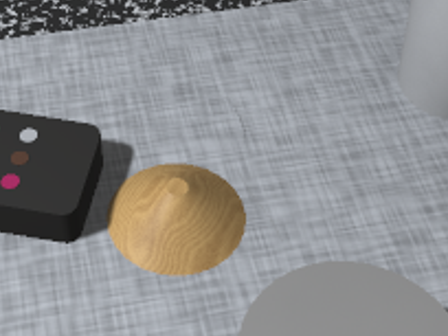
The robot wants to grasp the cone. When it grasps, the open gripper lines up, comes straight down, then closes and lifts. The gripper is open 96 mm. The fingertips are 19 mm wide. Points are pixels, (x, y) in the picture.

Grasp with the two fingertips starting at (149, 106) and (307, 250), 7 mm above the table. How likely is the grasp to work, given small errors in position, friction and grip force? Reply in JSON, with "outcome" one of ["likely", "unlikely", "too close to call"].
{"outcome": "unlikely"}
